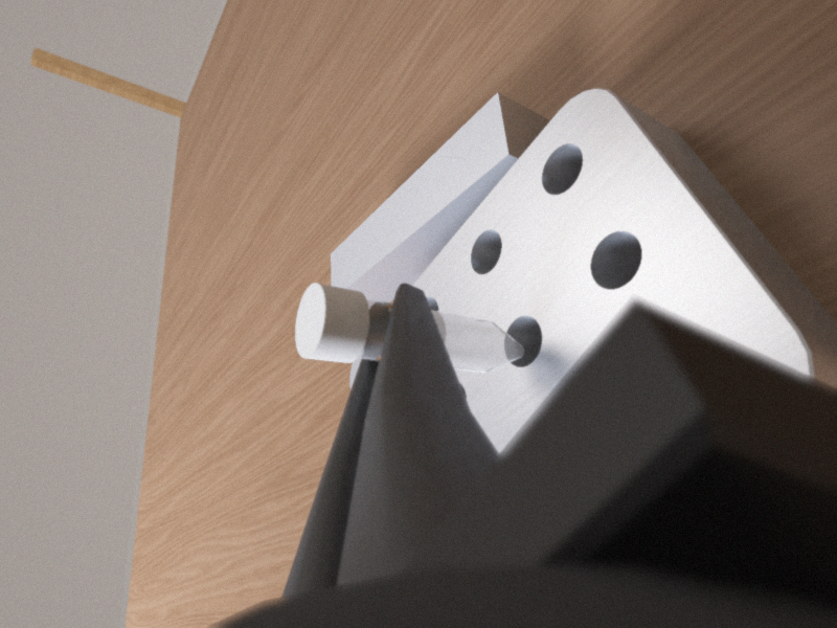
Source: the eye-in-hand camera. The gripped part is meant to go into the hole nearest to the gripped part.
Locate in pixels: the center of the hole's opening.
(522, 341)
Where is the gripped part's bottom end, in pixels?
(519, 351)
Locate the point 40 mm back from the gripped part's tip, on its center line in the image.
(332, 323)
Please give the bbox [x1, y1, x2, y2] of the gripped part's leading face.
[515, 345, 524, 357]
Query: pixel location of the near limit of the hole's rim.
(541, 344)
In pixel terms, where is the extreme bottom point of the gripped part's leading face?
(518, 357)
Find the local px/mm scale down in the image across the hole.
5.0
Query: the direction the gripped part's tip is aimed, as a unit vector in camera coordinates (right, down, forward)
[0.84, 0.15, 0.53]
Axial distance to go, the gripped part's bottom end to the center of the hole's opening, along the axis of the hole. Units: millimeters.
1.4 mm
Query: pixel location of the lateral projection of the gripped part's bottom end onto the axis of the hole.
(517, 340)
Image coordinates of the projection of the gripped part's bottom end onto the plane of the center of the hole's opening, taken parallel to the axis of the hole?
(524, 352)
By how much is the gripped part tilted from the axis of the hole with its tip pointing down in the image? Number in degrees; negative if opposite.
-2
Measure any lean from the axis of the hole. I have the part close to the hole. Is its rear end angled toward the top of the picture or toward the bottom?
Bottom
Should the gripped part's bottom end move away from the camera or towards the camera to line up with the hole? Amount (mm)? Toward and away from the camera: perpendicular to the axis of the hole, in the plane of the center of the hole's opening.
Away, 1.2 mm
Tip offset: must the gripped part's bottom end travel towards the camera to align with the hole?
No
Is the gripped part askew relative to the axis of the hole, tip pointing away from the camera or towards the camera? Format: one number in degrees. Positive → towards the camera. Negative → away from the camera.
+2
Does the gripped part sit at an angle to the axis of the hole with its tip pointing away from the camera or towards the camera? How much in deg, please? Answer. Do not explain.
Towards, 2°
